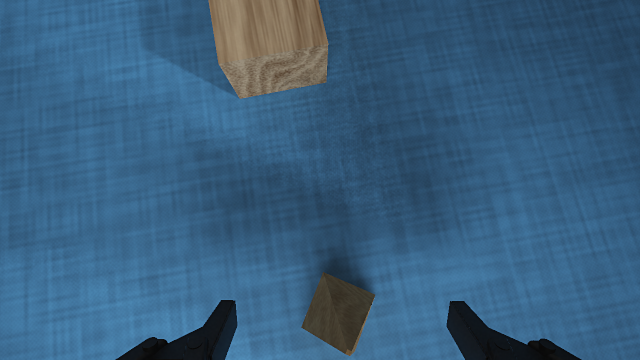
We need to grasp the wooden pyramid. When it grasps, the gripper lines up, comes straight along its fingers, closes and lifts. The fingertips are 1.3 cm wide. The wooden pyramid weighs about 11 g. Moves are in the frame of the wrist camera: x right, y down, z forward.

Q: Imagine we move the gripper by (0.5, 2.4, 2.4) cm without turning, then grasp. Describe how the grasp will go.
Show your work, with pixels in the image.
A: Open fingertips: (260, 337) and (436, 338)
Their height above the table: 1.1 cm
Way in: clear.
The fingers overlap it by 1.5 cm from their tips.
Width at the pads: 2.6 cm
Once gripped, the pads press on it about 25° from head-on.
Weight: about 11 g
Center of mass: (340, 318)
The pads can hold that.
Answer: It's held firmly, and lifts cleanly.
